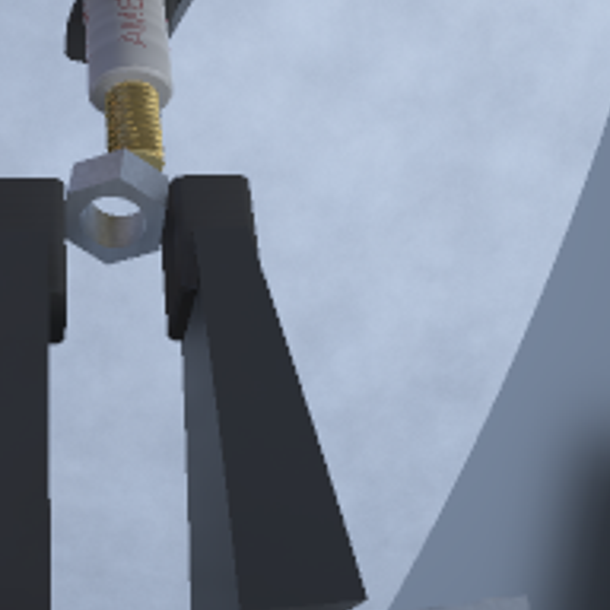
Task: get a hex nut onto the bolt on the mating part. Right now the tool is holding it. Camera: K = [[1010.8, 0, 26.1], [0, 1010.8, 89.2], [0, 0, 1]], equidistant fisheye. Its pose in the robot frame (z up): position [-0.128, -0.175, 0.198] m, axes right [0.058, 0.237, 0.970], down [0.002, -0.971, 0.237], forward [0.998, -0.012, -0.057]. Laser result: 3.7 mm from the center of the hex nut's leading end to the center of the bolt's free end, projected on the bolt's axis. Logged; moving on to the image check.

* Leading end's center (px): (118, 191)
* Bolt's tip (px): (136, 167)
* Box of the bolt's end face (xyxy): [108, 151, 164, 182]
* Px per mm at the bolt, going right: 7.3
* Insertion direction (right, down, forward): [0.00, -0.79, 0.62]
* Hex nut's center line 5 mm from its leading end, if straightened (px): (120, 223)
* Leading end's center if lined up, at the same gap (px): (138, 190)
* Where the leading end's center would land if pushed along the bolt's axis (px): (117, 168)
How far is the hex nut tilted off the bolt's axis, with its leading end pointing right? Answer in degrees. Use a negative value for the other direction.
7
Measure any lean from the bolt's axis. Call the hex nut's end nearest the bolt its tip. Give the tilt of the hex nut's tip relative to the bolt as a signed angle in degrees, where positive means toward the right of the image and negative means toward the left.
+7°
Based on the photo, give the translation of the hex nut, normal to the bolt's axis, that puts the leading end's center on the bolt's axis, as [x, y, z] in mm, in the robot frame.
[0.1, 0.7, 2.6]
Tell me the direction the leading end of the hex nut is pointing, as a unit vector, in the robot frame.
[0.84, 0.54, -0.01]
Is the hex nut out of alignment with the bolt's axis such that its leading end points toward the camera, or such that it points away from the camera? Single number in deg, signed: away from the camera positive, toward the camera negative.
21
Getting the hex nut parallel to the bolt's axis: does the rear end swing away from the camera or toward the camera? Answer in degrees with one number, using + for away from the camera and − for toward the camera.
21
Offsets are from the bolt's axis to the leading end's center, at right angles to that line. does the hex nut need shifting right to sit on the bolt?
yes
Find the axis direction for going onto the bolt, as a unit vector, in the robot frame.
[0.62, 0.76, -0.22]
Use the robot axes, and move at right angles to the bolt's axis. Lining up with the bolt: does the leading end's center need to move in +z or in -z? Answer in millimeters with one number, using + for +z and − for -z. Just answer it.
3
